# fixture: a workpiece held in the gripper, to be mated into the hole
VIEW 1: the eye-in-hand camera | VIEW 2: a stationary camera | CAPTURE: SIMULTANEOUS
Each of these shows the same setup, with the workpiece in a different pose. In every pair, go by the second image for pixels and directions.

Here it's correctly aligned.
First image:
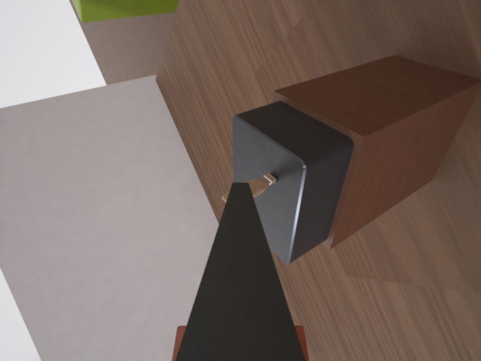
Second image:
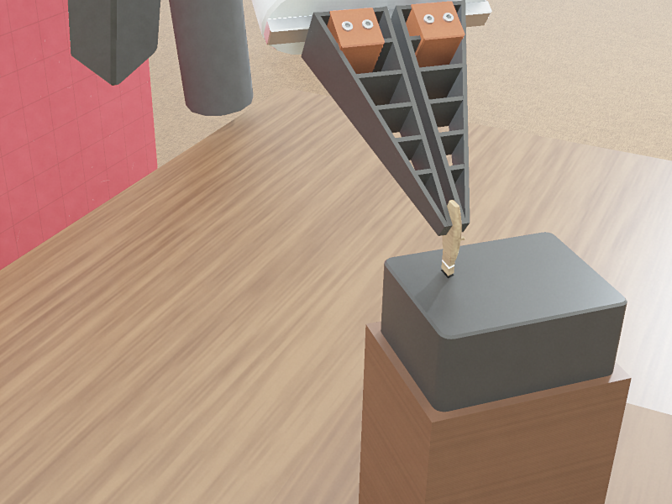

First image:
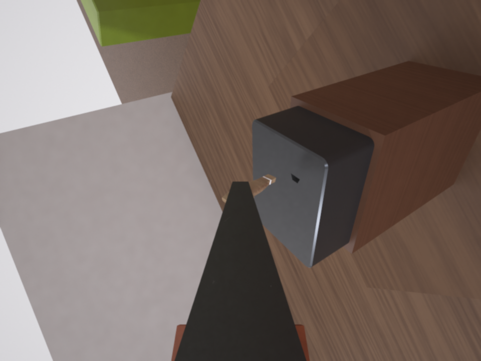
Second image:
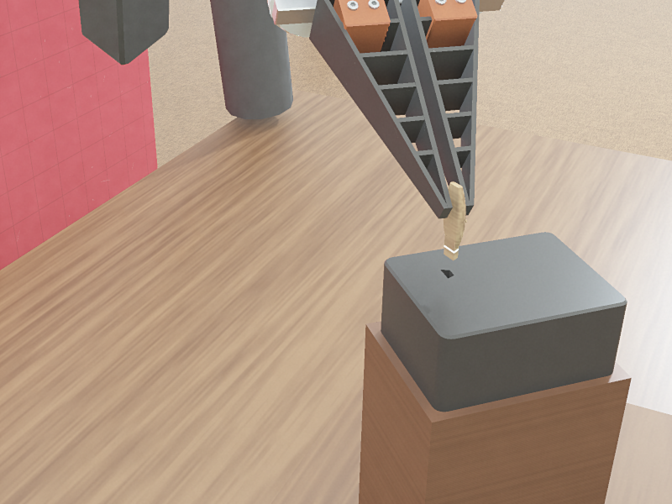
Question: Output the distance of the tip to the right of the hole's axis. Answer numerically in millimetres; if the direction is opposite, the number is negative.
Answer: 0.8

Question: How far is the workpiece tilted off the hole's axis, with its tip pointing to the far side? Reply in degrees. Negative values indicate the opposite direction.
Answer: -2

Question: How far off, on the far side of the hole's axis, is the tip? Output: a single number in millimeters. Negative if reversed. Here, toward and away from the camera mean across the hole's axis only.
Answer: -5.4
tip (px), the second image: (451, 256)
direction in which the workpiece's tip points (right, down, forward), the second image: [0.00, 0.88, 0.47]

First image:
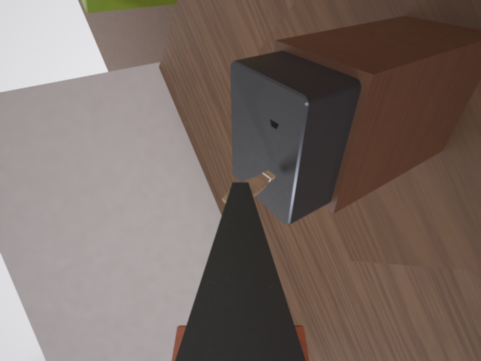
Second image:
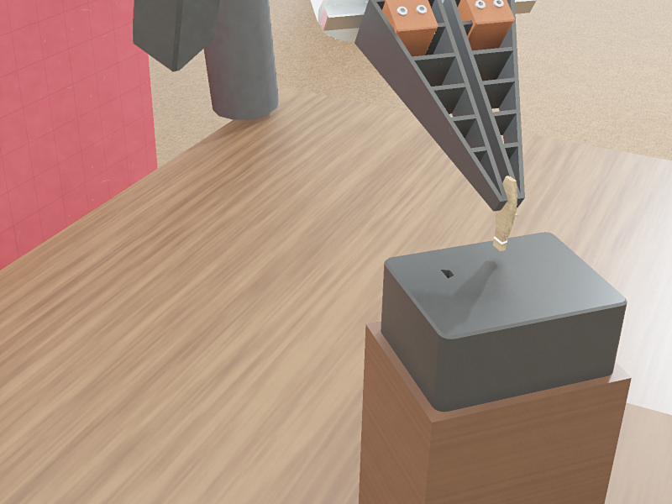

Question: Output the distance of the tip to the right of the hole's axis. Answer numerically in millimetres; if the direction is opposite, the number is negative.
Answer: 18.0

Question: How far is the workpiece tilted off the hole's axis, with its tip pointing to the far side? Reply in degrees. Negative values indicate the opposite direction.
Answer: -6

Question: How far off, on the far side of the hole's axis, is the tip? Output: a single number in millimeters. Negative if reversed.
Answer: 16.5
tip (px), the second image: (499, 248)
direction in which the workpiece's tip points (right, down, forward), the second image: [-0.07, 0.91, 0.41]

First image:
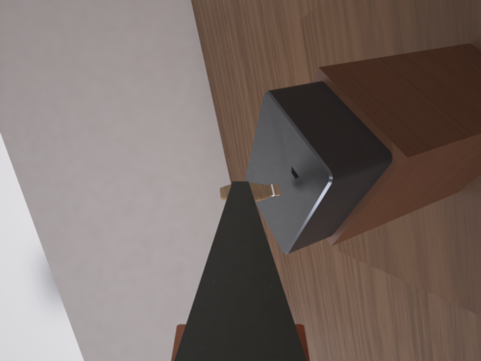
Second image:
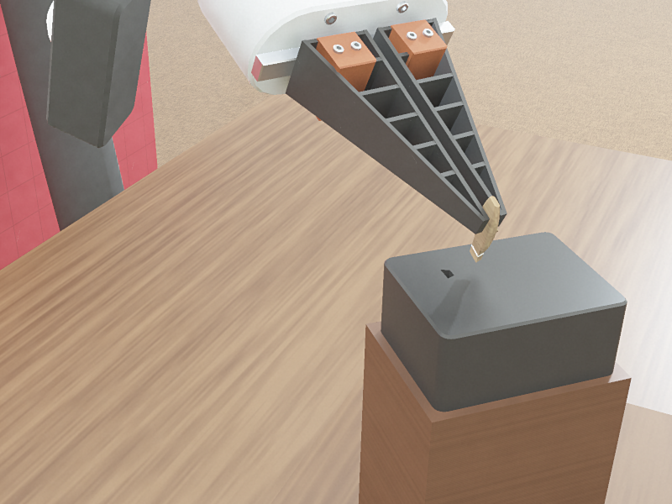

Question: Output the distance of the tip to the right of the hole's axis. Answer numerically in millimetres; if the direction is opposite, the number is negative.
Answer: 9.5

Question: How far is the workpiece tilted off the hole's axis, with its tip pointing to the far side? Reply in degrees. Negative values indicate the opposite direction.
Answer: 15

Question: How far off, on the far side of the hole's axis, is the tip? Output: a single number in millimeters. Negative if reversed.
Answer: 5.4
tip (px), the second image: (476, 256)
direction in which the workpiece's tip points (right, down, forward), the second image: [-0.13, 0.69, 0.71]

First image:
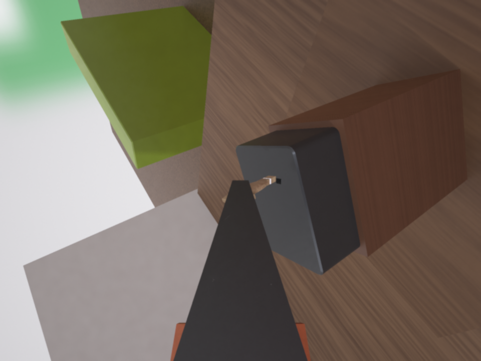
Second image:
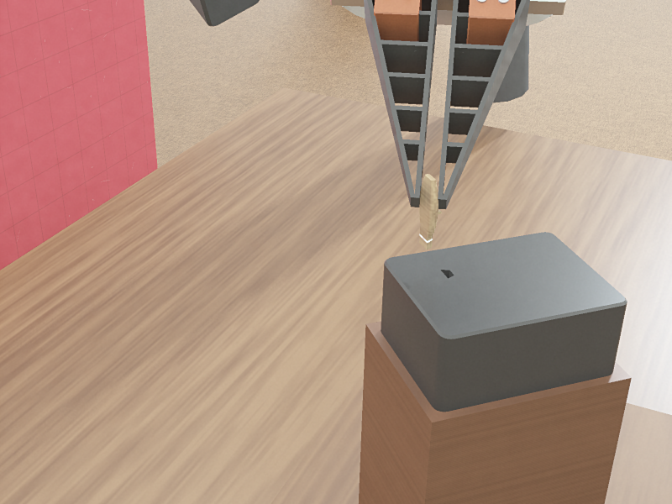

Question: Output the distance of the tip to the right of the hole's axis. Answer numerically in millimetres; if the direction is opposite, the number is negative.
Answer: -8.7

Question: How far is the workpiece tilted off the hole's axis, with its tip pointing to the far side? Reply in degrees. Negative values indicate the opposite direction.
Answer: 0

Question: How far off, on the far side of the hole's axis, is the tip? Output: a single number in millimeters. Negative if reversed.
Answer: 4.7
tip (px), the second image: (426, 245)
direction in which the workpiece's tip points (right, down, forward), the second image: [-0.01, 0.86, 0.50]
